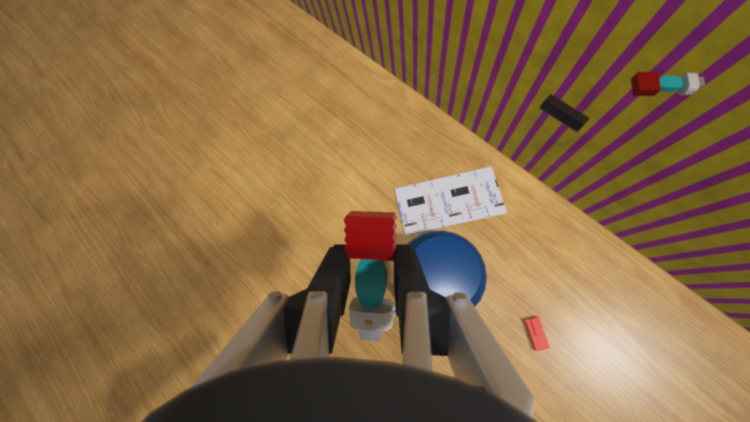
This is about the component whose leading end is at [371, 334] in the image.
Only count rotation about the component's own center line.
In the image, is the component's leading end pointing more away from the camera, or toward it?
away
